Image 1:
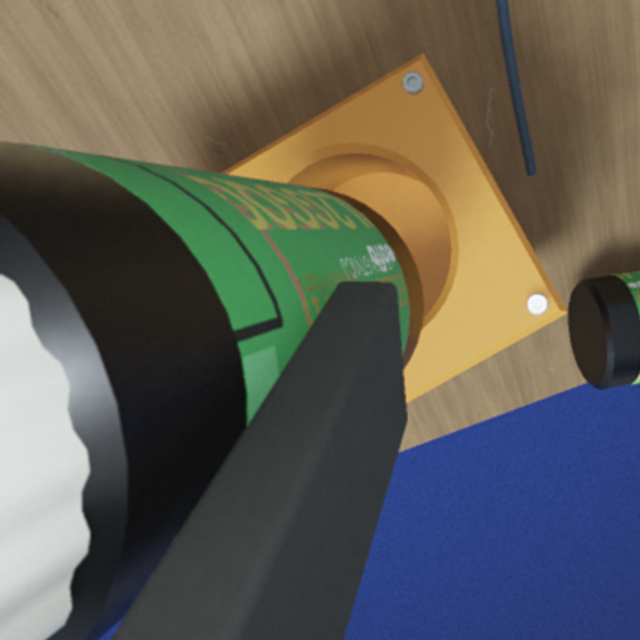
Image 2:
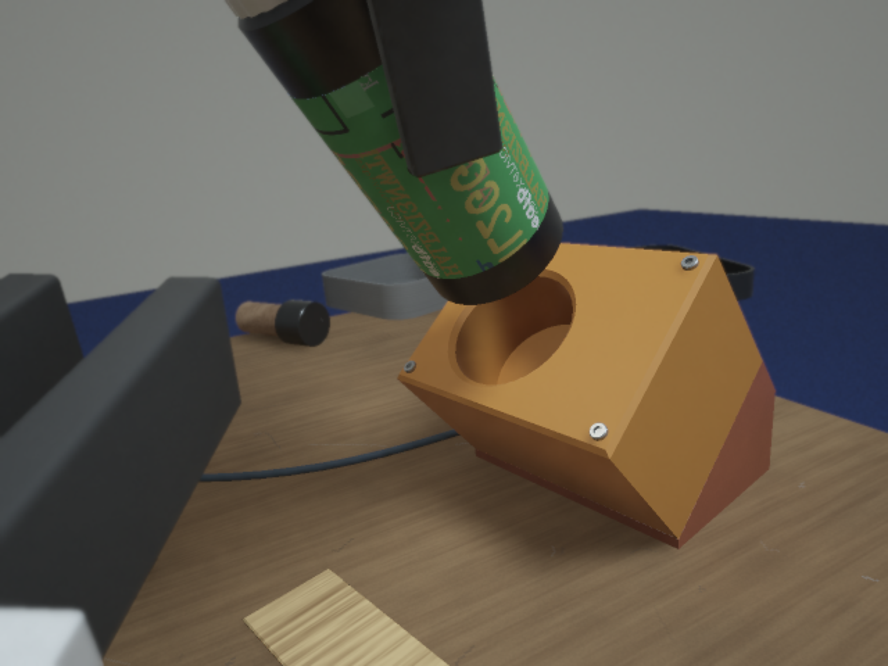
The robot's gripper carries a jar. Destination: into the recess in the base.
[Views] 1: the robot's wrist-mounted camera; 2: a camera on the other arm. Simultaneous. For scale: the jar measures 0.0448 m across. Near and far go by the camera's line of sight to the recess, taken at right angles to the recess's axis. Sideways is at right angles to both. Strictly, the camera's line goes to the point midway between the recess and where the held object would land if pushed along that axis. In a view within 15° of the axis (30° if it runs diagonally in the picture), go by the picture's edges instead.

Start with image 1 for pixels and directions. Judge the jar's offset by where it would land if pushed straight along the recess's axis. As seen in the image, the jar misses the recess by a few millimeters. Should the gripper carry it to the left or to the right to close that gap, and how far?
To the right, 0.8 mm
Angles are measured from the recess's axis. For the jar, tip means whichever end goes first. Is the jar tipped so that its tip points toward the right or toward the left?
Its tip points toward the right.
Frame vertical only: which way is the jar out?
Toward the bottom
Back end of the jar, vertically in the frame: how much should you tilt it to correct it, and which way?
4°, up
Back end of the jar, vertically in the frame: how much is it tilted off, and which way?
4°, down
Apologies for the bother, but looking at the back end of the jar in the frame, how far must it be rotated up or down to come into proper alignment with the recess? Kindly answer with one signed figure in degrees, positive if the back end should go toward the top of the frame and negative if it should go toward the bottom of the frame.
+4°
